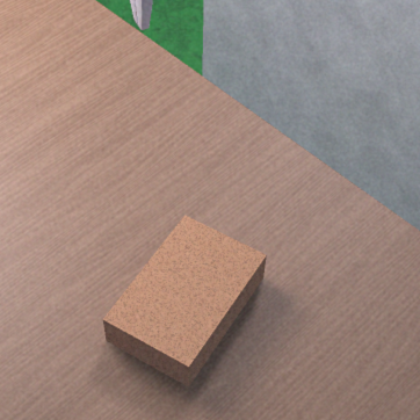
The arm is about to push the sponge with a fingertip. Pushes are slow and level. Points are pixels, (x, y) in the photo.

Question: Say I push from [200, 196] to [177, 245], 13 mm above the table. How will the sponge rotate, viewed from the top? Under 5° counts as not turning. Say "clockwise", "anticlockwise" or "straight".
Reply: anticlockwise
